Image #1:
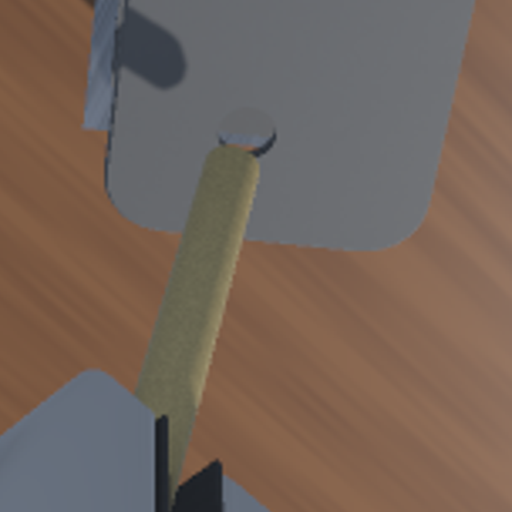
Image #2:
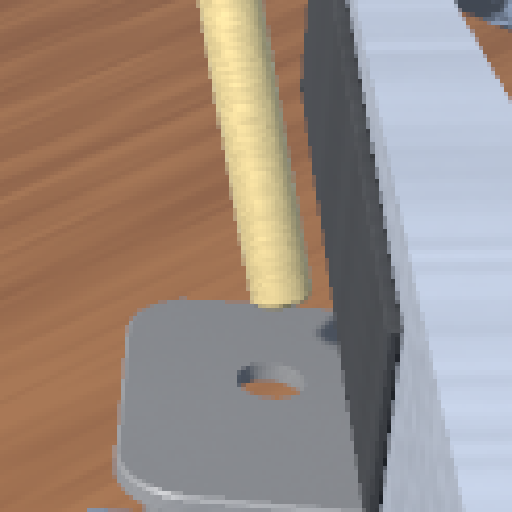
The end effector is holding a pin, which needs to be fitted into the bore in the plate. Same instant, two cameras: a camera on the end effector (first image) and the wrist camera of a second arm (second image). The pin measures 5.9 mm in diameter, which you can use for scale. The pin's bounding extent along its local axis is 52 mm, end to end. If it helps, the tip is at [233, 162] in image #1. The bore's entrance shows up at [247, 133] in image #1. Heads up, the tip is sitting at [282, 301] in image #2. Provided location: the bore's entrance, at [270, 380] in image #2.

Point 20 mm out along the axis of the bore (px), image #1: [256, 231]
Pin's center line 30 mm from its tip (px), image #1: [171, 382]
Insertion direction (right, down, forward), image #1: [0.00, -0.43, 0.90]
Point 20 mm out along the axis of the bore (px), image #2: [288, 192]
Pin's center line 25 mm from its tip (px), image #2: [237, 45]
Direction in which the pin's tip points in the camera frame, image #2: [0.19, 0.96, 0.22]
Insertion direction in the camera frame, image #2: [-0.03, 0.90, 0.43]
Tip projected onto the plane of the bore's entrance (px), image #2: [276, 371]
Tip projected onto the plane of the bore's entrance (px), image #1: [230, 127]

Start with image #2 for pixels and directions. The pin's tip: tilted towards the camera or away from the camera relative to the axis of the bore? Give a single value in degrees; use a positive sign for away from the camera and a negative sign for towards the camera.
-10.8

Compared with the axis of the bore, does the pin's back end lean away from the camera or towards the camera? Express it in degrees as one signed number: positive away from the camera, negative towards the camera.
10.8

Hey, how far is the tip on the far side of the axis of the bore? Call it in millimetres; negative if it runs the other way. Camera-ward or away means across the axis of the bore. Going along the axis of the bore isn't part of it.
2

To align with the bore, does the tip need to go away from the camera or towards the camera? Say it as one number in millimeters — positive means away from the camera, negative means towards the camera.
-2
